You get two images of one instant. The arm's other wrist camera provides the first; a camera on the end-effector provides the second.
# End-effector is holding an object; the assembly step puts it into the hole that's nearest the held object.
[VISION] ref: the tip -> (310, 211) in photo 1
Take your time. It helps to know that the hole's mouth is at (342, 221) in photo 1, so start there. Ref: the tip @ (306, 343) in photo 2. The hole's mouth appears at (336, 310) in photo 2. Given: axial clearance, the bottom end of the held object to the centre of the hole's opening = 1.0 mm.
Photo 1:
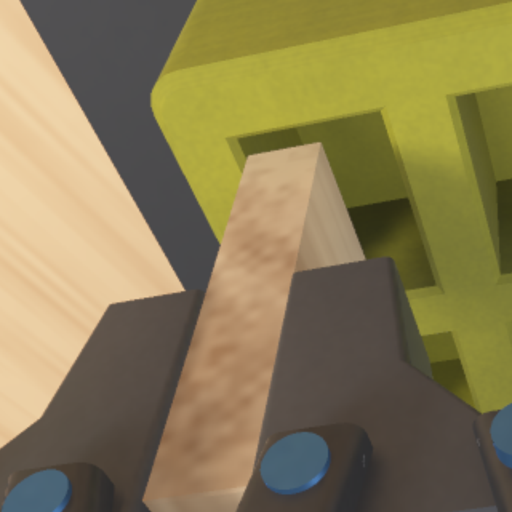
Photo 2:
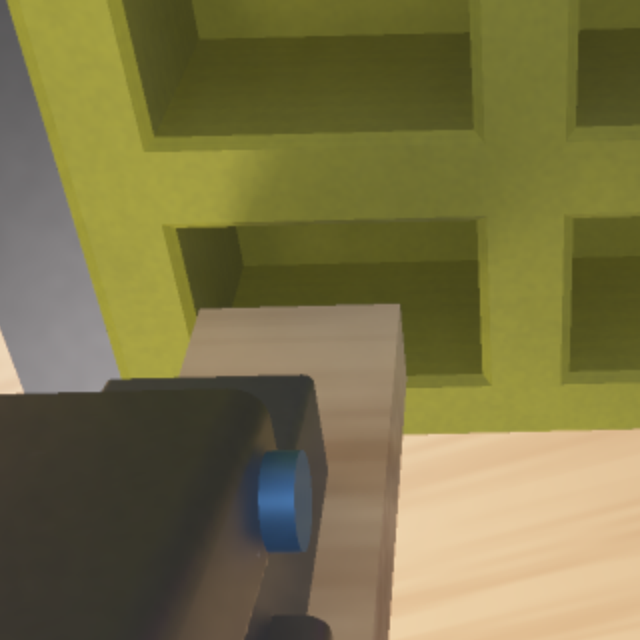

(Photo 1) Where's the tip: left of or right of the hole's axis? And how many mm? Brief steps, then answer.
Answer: Tip at (310, 211), hole at (342, 221)
Gap along the axis ≈ 1.0 mm
Pushed straight in, it lands at (312, 205)
Its miss has a component of 33.1 px left
Scale that way ≈ 9.03 px/mm
Offset = 33.1 / 9.03 = 3.7 mm
=> left, 3.7 mm
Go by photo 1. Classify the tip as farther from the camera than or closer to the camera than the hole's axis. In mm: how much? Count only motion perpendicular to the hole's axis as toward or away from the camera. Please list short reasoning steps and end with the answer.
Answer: Photo 1: tip at (310, 211), hole at (342, 221)
Photo 2: tip at (306, 343), hole at (336, 310)
Let g be the gap along the axis, d the offset away from photo 1's camera, and s the offset to the right in photo 1
s ≈ -3.7 mm
In photo 1 it looks -0.5 mm out along the axis: 0.62 g + 0.79 d + 0.02 s = -0.5
In photo 2 it looks -2.1 mm across the axis (right is positive): 0.98 d + 0.21 s = -2.1
Solving: g = 1.0 mm, d = -1.3 mm
=> closer, 1.3 mm
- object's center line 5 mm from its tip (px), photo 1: (305, 239)
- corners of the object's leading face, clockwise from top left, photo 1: (248, 154), (321, 140), (367, 262), (302, 273)
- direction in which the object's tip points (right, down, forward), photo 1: [-0.01, -0.67, 0.74]
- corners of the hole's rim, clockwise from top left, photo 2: (173, 232), (477, 225), (482, 379), (210, 386)
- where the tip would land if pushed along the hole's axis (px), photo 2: (307, 336)
